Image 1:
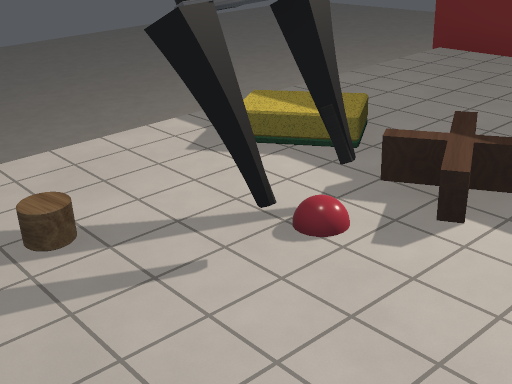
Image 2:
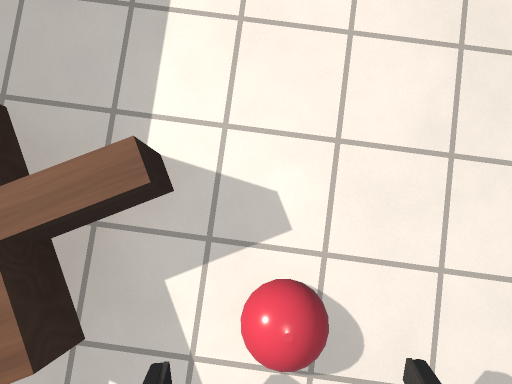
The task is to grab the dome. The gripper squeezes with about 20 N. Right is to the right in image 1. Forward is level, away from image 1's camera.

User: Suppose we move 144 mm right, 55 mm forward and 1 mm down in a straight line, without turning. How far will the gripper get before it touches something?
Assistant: About 45 mm
